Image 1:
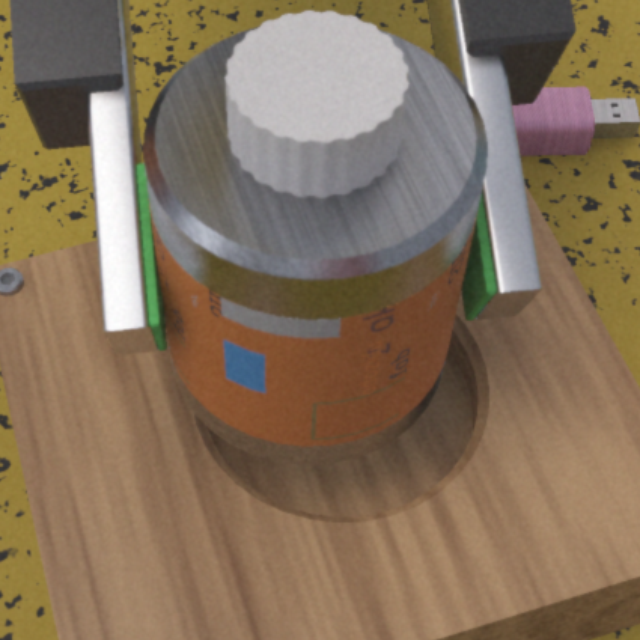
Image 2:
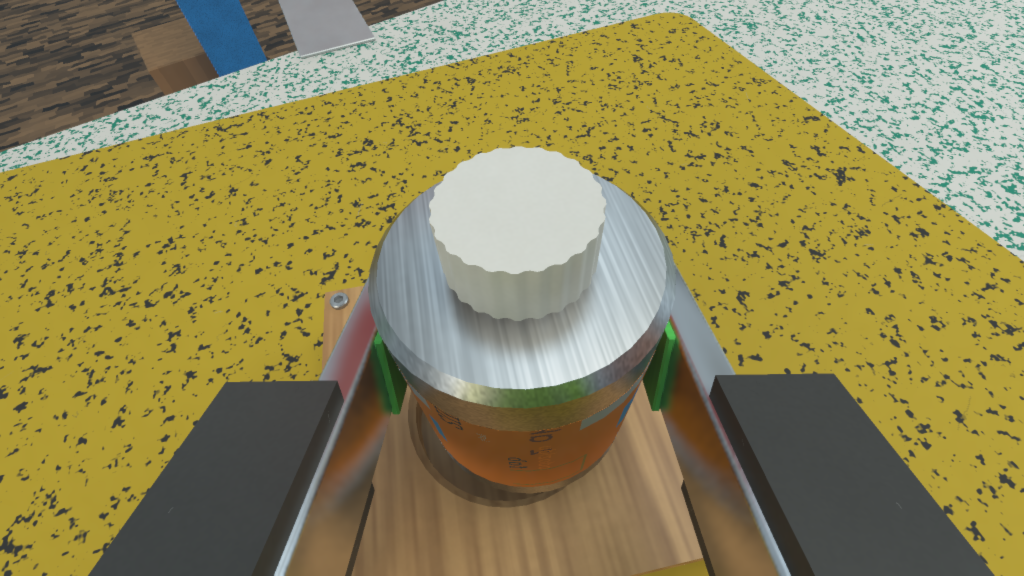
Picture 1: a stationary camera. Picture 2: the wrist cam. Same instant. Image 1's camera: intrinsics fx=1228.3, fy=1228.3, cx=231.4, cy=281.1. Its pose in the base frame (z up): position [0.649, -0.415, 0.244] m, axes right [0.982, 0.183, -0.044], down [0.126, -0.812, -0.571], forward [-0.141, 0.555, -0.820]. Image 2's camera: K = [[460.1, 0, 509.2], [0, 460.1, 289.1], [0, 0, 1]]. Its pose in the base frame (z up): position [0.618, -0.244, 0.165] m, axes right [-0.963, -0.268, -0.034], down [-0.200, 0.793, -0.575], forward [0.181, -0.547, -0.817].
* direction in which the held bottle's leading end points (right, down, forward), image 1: [0.03, 0.58, 0.82]
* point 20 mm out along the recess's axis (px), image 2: [502, 373]

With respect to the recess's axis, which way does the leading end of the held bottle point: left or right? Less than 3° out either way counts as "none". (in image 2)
none

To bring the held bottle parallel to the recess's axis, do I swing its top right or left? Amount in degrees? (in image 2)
right, 1°
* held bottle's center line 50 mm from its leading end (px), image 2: [521, 292]
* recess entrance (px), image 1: [339, 384]
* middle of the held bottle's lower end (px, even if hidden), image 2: [526, 394]

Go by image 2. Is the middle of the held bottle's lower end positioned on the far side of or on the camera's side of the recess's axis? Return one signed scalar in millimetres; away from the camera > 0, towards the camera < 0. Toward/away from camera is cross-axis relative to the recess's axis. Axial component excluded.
-2.8
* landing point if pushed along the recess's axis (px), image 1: [306, 376]
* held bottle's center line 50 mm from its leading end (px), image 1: [312, 178]
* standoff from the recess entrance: 11.4 mm
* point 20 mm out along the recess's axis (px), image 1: [342, 329]
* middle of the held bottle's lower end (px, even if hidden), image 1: [306, 346]
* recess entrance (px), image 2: [505, 401]
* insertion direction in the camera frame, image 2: [0.03, 0.58, 0.82]
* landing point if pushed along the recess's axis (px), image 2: [526, 408]

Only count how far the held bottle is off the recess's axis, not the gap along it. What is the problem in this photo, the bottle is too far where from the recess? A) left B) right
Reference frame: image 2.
B
